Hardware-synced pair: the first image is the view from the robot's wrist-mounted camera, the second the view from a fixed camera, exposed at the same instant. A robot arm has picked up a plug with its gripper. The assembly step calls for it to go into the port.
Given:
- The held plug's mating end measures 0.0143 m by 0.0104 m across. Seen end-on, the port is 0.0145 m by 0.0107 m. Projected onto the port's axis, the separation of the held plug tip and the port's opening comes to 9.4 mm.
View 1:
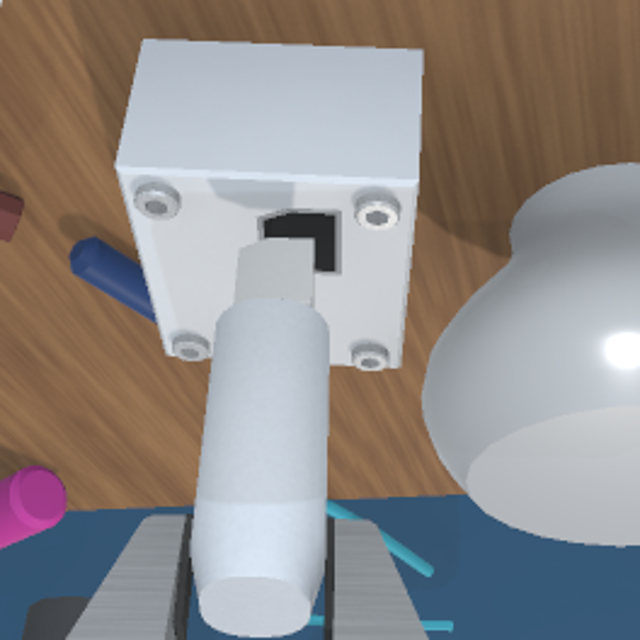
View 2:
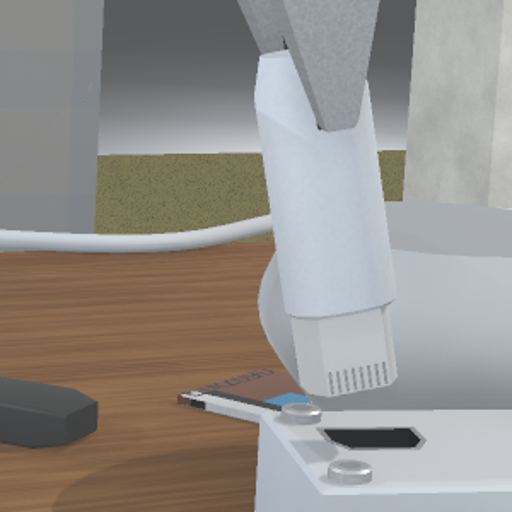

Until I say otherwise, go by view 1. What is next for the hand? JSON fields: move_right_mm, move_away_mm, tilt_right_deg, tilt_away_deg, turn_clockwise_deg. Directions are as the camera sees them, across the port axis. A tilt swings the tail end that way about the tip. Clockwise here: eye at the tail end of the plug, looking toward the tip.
{"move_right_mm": 2.8, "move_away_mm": 4.7, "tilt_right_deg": -2, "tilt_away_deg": 11, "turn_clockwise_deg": -1}
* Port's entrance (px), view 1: (300, 242)
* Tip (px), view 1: (277, 273)
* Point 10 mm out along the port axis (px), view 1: (294, 297)
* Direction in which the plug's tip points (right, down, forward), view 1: [0.02, -0.74, 0.67]
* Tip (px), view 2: (352, 385)
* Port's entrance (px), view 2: (375, 438)
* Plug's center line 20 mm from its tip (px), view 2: (334, 260)
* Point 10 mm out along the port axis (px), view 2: (379, 377)
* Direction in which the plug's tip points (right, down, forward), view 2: [0.13, 0.97, 0.20]
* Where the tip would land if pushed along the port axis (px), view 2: (348, 443)
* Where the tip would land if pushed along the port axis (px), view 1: (283, 221)
